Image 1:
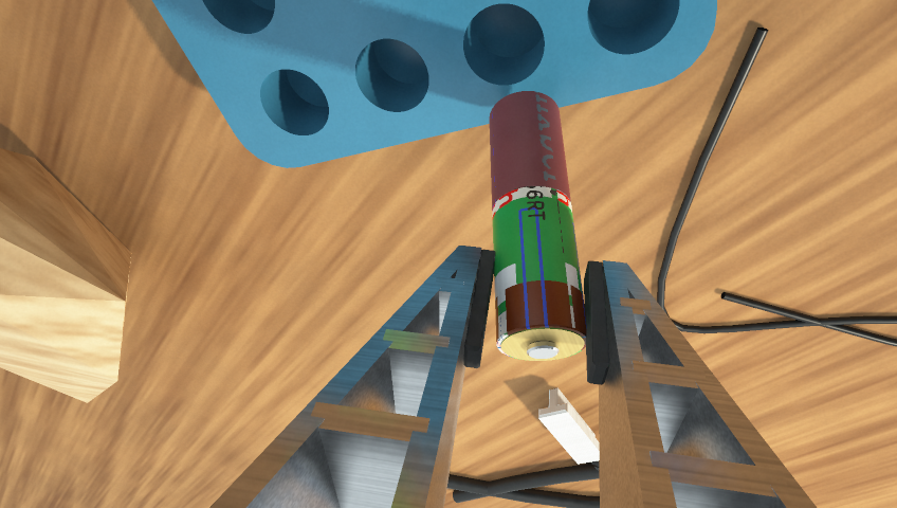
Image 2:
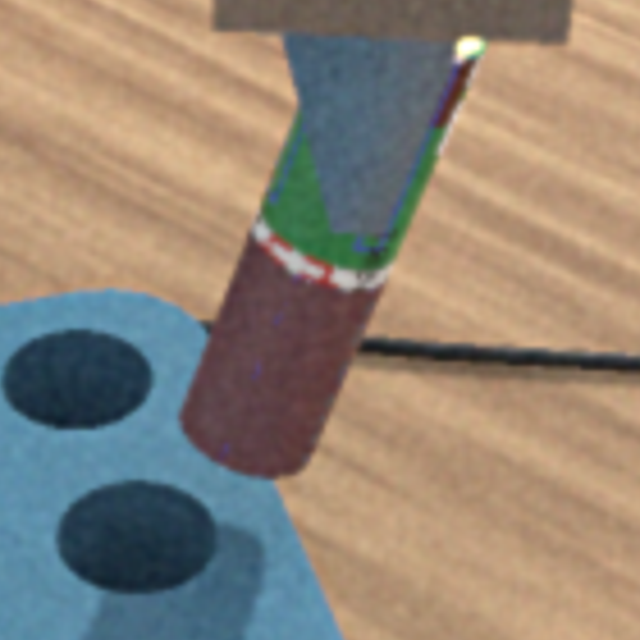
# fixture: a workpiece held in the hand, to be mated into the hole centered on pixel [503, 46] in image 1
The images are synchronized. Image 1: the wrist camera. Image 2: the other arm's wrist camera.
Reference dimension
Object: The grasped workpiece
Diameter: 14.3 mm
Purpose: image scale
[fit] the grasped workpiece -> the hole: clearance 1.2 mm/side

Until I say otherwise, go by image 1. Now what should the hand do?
Tilt the workpiece's tail end 9.4° to the left and 16.6° toward the viewer, pivoting on its leading end. Move the workpiece 6.6 mm to the left and 10.2 mm toward the viewer. Then slide it straight in.
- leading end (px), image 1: [524, 116]
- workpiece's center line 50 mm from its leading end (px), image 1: [542, 345]
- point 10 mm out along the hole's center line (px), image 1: [498, 65]
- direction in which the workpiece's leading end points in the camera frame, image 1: [0.02, -0.85, 0.53]
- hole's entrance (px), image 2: [136, 536]
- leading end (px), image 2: [244, 437]
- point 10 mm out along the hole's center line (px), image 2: [135, 465]
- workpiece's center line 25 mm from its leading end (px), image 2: [325, 237]
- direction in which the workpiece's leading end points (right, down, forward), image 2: [-0.33, 0.77, 0.54]
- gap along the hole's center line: 9.1 mm
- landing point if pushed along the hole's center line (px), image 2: [243, 501]
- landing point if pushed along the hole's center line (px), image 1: [526, 97]
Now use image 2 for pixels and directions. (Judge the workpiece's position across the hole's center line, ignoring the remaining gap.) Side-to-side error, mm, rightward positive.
11.0 mm
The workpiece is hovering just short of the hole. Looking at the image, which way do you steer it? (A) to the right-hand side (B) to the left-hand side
B
